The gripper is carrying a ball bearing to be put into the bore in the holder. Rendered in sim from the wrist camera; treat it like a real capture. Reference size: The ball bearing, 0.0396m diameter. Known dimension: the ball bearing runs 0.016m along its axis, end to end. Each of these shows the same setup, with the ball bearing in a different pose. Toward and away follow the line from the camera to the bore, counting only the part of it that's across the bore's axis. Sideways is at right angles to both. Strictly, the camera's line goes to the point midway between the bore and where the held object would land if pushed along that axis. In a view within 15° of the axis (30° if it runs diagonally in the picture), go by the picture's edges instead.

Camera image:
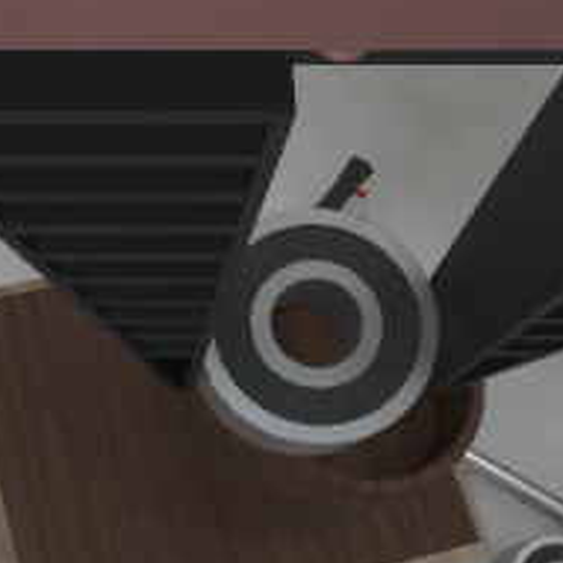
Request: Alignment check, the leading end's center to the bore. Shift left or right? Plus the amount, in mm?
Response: 14.5 mm right

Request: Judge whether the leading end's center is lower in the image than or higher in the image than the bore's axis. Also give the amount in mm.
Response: 2.6 mm higher

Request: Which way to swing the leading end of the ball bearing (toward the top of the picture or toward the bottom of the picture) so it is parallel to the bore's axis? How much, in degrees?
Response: 7.1 deg down
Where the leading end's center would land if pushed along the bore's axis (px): (290, 354)
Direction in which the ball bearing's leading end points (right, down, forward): [0.03, 0.22, 0.97]

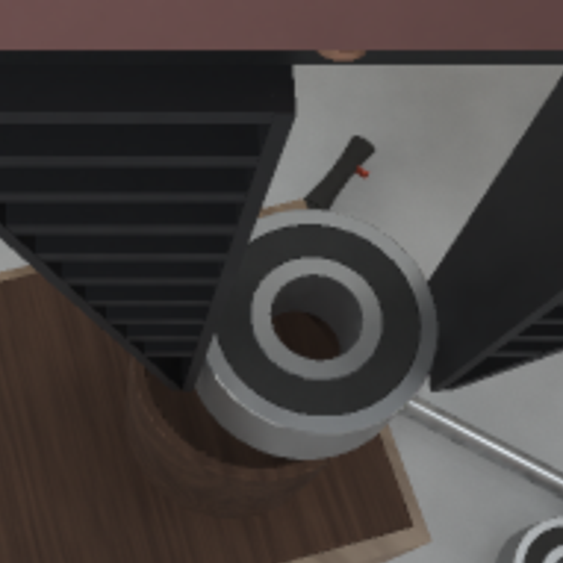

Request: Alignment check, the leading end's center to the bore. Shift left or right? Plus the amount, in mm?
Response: 6.0 mm left

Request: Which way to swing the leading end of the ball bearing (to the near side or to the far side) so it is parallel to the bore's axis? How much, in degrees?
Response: 0.8 deg to the far side
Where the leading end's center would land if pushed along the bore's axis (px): (291, 360)
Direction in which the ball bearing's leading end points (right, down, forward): [0.00, 0.35, 0.94]

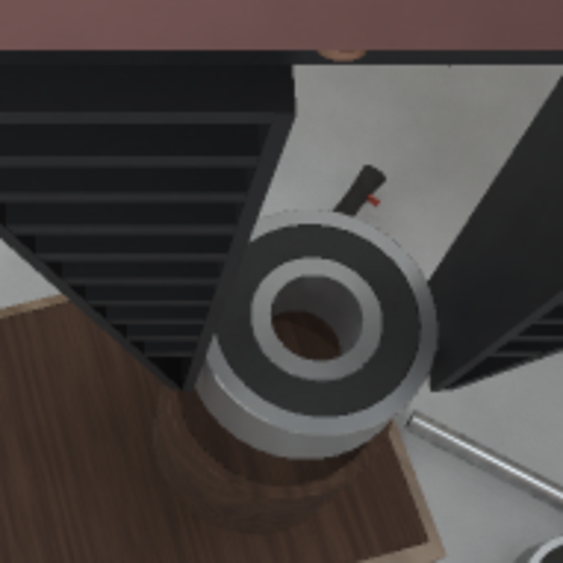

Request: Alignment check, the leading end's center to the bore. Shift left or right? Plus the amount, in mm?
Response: 0.0 mm

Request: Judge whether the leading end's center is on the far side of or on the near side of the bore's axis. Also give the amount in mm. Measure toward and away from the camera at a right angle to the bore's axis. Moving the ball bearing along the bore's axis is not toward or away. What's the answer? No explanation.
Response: 0.1 mm to the near side

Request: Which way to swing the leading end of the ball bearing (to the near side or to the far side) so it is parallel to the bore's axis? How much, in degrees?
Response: 0.5 deg to the near side
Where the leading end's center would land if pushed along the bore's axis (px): (279, 383)
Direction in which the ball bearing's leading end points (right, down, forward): [0.00, 0.34, 0.94]

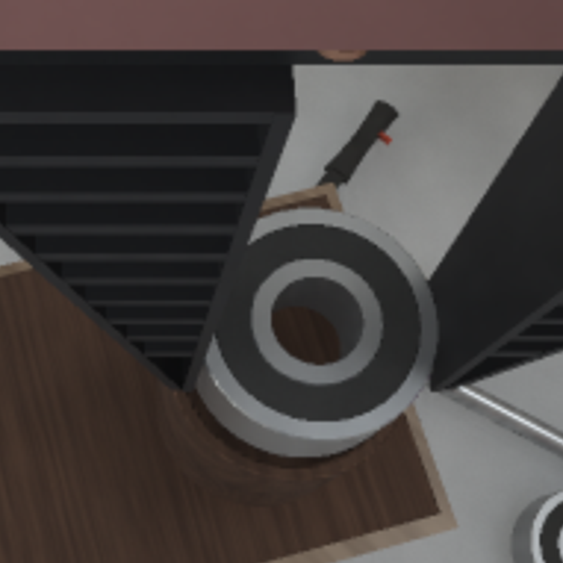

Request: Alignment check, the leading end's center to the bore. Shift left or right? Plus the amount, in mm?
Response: 0.1 mm left

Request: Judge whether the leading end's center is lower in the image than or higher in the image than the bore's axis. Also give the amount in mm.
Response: 0.1 mm higher

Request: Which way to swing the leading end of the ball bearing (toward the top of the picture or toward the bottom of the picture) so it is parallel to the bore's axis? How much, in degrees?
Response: 0.1 deg up
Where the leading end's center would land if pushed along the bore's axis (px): (290, 357)
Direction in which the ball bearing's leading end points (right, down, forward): [0.00, 0.28, 0.96]

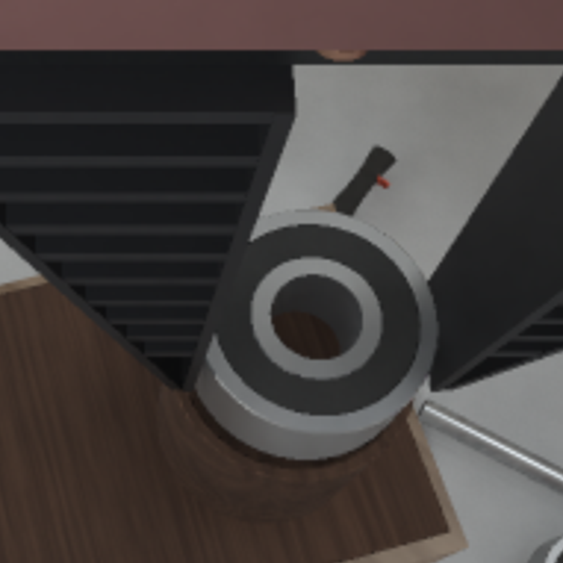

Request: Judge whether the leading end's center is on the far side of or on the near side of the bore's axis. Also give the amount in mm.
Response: 0.0 mm

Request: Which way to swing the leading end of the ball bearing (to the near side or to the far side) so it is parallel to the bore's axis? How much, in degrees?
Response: 0.3 deg to the far side
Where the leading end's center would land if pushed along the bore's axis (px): (293, 359)
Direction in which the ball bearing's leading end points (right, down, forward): [0.00, 0.36, 0.93]

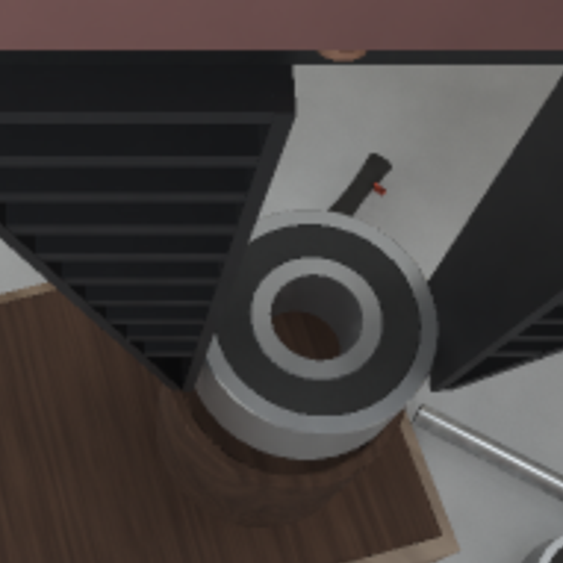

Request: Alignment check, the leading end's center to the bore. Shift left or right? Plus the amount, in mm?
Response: 0.0 mm

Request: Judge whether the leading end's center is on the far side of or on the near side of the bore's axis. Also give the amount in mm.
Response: 0.0 mm

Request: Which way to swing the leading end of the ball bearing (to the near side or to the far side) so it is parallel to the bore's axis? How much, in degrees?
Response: 0.0 deg
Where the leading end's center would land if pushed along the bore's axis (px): (288, 368)
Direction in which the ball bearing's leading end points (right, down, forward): [0.00, 0.35, 0.94]

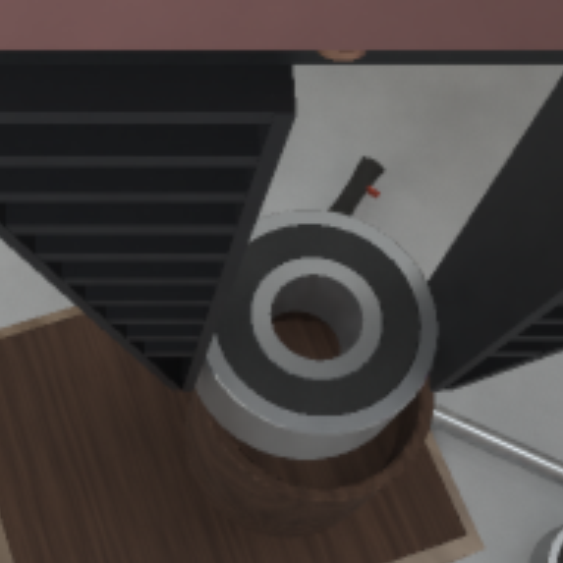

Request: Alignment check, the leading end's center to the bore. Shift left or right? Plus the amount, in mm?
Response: 6.3 mm right

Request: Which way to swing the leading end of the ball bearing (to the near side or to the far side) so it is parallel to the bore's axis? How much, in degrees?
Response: 0.0 deg
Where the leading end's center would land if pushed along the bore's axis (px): (281, 381)
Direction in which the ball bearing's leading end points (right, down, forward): [0.00, 0.35, 0.94]

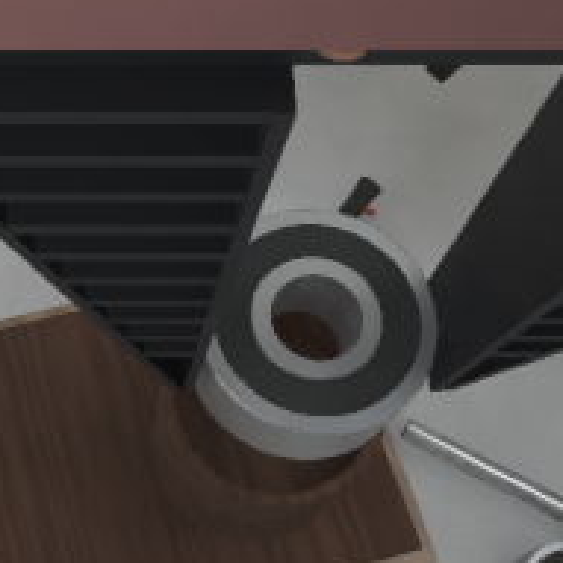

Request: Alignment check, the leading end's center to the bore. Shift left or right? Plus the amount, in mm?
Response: 0.0 mm

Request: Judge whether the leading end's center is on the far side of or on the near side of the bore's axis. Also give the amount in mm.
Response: 0.1 mm to the far side

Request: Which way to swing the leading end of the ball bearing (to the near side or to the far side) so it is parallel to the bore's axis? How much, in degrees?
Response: 0.3 deg to the near side
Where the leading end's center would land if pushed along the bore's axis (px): (275, 393)
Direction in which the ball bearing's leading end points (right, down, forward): [0.00, 0.35, 0.94]
